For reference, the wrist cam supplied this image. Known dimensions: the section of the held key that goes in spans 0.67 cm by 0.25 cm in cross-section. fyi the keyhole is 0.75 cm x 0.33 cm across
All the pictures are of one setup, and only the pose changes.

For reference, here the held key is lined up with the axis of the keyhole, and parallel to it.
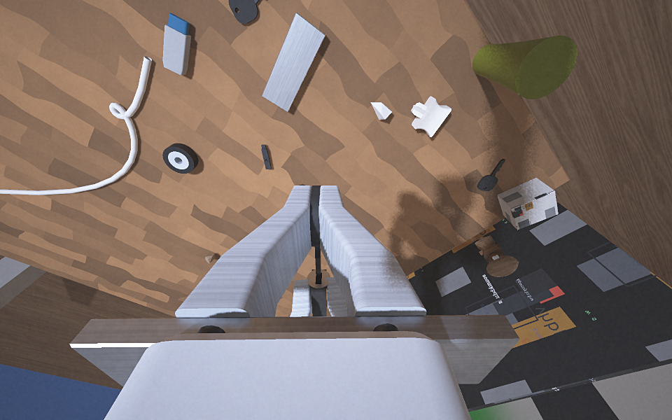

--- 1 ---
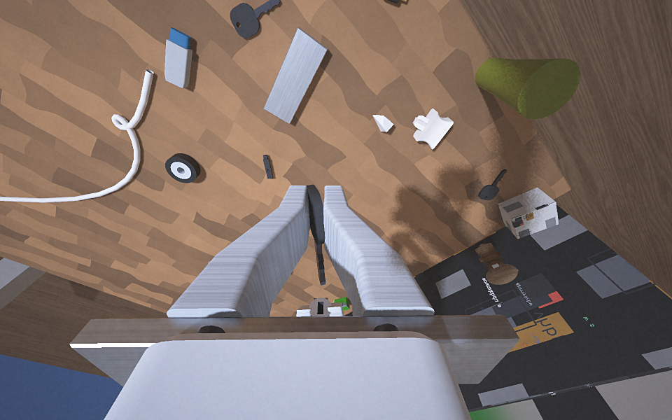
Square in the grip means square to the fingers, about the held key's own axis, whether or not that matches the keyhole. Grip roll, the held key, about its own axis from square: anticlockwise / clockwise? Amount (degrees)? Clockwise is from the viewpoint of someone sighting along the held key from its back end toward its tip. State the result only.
15° anticlockwise
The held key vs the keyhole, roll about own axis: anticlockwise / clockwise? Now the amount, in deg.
16° anticlockwise
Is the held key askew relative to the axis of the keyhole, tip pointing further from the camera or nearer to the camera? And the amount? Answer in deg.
13° nearer
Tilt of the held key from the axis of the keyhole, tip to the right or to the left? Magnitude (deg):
4° right
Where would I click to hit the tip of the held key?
(322, 283)
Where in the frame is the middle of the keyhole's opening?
(320, 307)
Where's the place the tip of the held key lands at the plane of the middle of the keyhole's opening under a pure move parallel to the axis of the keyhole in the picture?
(323, 308)

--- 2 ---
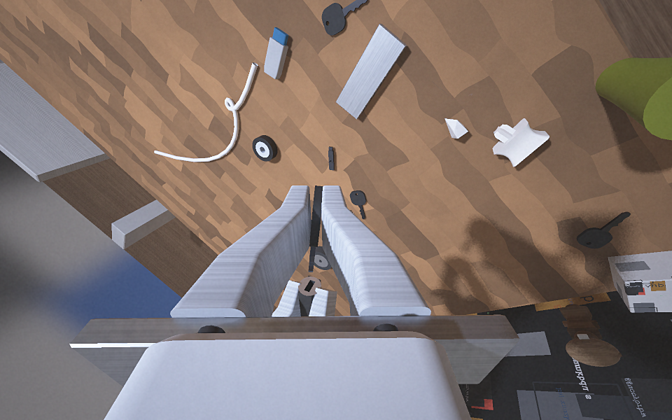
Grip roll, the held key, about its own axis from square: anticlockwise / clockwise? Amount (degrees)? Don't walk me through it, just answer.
0°
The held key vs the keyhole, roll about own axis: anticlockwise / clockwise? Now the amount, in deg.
23° anticlockwise
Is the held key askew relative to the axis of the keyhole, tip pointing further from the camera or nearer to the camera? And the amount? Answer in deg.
4° further
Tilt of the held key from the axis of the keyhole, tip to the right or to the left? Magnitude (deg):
6° left
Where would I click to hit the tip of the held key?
(310, 270)
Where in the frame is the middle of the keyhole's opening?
(309, 285)
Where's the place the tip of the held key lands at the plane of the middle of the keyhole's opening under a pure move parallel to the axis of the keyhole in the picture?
(311, 284)

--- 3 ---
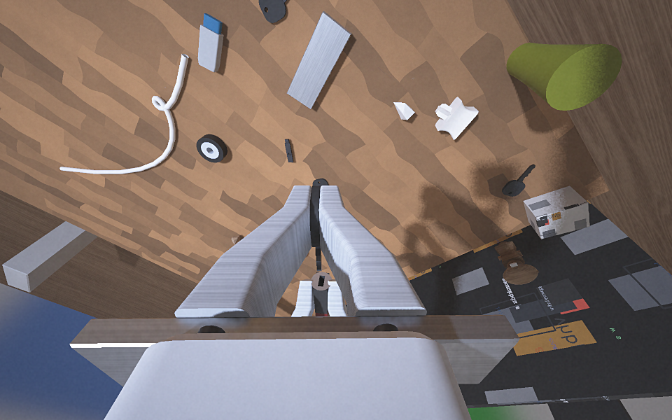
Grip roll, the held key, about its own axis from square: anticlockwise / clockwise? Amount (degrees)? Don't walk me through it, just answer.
0°
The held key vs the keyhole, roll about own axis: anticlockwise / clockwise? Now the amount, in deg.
7° anticlockwise
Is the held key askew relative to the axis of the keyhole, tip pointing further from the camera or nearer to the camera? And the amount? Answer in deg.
0°
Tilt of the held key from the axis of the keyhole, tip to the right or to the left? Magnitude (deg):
0°
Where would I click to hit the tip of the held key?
(319, 269)
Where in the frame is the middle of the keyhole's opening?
(321, 280)
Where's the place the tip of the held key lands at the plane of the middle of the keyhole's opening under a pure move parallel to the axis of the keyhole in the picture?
(320, 287)

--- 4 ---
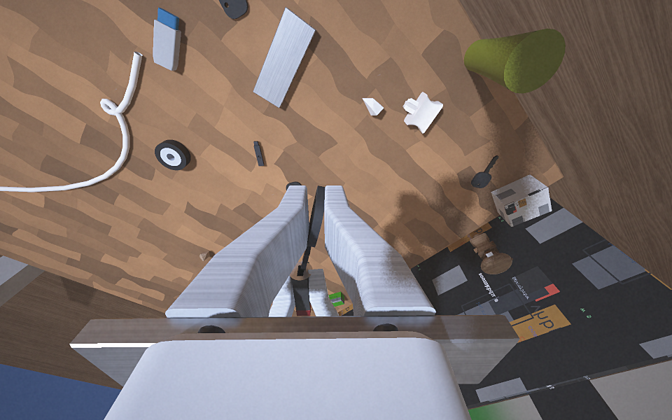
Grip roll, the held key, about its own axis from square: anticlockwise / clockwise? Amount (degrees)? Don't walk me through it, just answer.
1° clockwise
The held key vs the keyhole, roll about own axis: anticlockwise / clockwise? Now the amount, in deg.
1° clockwise
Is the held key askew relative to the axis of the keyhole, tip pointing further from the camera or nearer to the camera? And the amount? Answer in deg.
6° further
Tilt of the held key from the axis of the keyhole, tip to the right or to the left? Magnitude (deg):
12° left
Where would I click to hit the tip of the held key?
(303, 268)
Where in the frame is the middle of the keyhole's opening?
(300, 270)
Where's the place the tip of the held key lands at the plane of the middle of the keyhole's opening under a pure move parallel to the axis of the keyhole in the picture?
(303, 269)

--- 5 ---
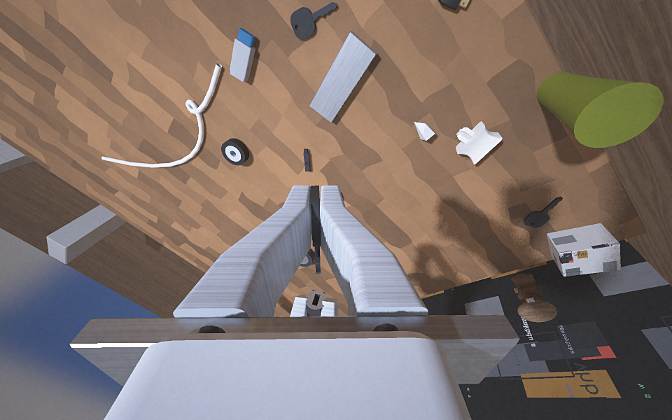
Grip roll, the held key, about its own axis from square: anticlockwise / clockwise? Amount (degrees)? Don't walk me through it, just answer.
4° anticlockwise
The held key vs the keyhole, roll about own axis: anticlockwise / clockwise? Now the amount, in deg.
18° anticlockwise
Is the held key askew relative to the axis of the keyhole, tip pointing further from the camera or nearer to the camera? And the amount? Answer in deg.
2° nearer
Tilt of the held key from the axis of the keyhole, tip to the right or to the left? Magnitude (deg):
1° right
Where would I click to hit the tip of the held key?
(318, 272)
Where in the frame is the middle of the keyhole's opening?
(316, 299)
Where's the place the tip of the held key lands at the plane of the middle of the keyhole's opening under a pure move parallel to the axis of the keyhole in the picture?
(318, 300)
